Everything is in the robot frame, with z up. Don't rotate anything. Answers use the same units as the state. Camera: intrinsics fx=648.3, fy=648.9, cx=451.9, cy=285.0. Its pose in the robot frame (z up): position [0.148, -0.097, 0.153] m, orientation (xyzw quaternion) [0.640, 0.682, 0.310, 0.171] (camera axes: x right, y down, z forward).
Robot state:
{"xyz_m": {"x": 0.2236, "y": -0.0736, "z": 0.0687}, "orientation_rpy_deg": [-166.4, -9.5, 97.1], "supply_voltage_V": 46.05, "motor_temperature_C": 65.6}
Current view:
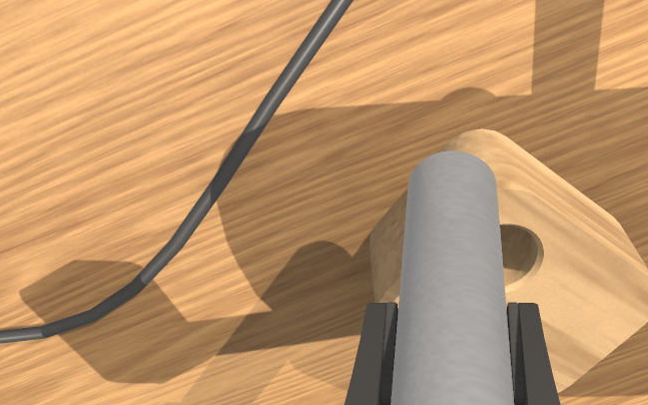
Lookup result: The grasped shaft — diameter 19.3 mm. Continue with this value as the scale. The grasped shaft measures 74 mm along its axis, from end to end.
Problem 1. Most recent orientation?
[-166.4, -9.5, 97.1]

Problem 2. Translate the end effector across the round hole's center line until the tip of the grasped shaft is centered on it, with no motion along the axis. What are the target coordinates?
{"x": 0.2465, "y": -0.0582, "z": 0.0687}
